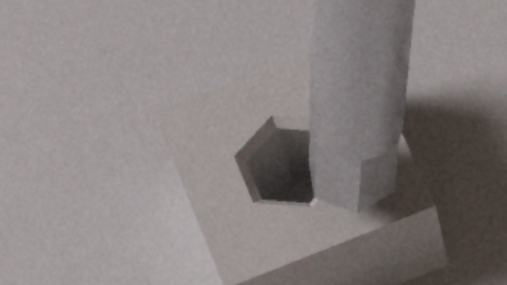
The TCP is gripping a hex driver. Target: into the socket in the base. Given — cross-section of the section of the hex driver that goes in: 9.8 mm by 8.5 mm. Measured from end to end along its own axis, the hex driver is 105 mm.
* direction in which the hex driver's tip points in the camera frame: [-0.15, 0.56, 0.81]

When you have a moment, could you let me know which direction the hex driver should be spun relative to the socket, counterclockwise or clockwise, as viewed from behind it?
Counterclockwise

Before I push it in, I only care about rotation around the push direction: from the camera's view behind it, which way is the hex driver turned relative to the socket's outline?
Clockwise
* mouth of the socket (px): [291, 160]
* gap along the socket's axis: 2.3 mm
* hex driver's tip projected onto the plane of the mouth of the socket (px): [354, 190]
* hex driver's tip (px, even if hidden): [351, 179]
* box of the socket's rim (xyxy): [246, 123, 336, 198]

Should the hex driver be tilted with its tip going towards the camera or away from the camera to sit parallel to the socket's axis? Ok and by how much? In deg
3 degrees away

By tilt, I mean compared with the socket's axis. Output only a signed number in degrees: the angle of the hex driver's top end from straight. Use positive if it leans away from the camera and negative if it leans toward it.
3
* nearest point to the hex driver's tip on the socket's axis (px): [288, 149]

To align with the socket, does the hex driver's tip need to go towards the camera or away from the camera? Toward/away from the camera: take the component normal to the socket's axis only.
away

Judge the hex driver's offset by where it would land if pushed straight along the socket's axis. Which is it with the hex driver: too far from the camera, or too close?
Too close to the camera, 5.8 mm.

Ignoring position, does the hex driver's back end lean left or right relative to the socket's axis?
right

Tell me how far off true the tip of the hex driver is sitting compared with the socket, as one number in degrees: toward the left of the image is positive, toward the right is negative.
12°
